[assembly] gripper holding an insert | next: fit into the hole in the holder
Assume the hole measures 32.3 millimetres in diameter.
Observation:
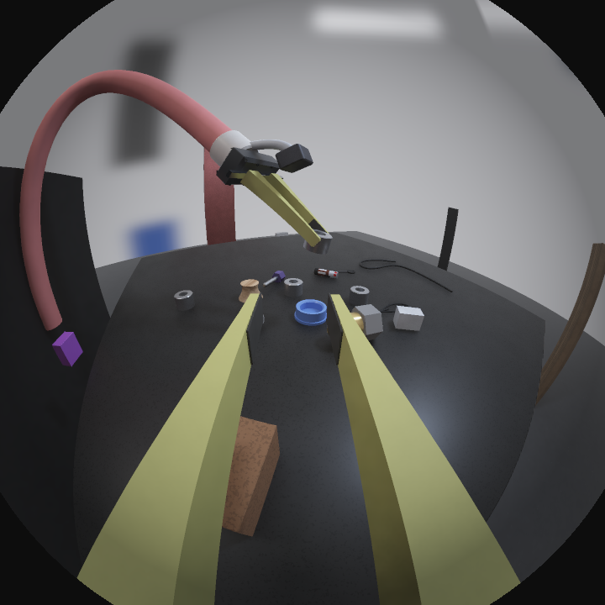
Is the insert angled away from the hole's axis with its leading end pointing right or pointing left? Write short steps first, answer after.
Leading end at (315, 249)
20 mm back along its center line: (319, 234)
If it were straight, that would be at (316, 233)
The difference has a component of 3.5 px right
At about 0.8 px/mm, that's 3.5 / 0.8 = 4.4 mm
Its upper end leans asin(4.4 / 20) = 13° that way, so its leading end points left
Answer: left
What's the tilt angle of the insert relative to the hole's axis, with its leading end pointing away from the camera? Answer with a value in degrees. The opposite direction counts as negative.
5
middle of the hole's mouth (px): (311, 306)
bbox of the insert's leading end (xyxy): [303, 244, 327, 254]
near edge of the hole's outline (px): (311, 312)
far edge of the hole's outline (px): (311, 301)
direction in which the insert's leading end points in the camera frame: [-0.24, 0.81, 0.53]
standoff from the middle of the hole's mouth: 80.5 mm
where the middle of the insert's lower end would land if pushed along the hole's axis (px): (312, 304)
